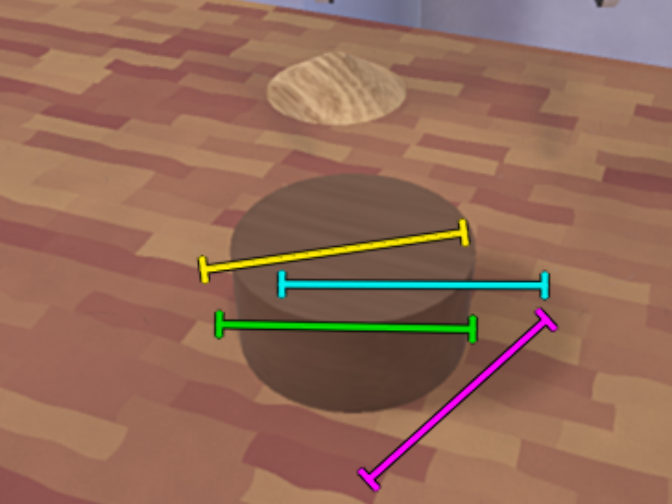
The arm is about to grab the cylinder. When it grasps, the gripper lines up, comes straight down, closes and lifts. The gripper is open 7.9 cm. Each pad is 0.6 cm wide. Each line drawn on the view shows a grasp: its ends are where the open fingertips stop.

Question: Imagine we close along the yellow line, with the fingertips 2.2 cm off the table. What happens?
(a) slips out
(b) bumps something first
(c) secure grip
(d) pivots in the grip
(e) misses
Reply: c
